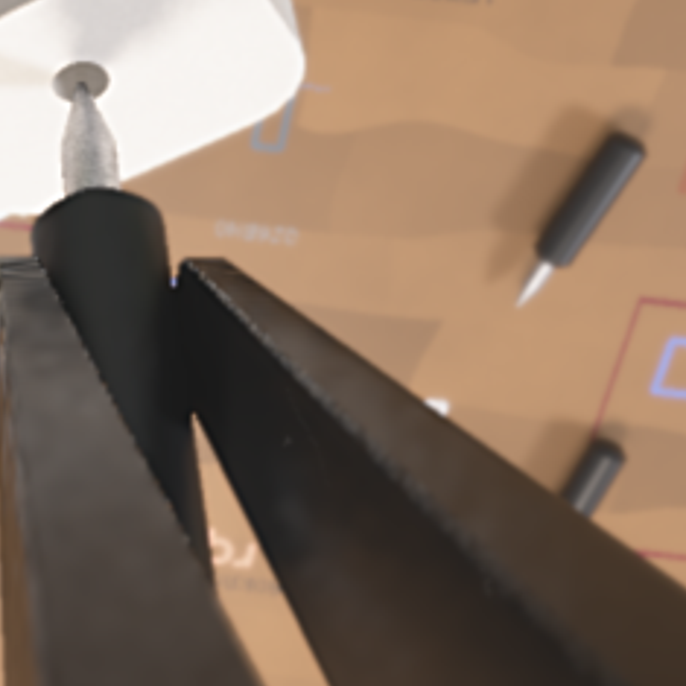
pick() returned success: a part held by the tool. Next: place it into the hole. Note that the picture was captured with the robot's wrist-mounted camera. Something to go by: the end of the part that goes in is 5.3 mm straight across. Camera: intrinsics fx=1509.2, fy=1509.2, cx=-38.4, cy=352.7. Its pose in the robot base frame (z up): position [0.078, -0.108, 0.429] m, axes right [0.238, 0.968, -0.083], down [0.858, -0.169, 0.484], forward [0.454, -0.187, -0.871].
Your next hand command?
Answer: It's lined up and straight, so slide it straight in.
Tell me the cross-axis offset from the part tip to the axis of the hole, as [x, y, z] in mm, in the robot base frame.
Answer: [0.0, 0.0, 0.0]
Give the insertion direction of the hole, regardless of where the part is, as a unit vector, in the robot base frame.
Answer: [-0.46, 0.00, -0.89]
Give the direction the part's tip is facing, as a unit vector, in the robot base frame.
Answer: [-0.46, 0.00, -0.89]
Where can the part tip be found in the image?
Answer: [80, 84]
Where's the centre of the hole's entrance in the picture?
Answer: [80, 82]
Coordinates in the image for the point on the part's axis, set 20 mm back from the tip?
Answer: [99, 250]
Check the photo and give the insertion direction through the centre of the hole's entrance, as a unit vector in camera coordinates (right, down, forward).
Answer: [-0.04, -0.82, 0.57]
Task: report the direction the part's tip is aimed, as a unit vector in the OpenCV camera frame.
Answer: [-0.04, -0.82, 0.57]
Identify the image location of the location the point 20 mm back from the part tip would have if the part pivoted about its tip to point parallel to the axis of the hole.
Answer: [99, 250]
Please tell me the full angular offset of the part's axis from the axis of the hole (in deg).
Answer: 0.0
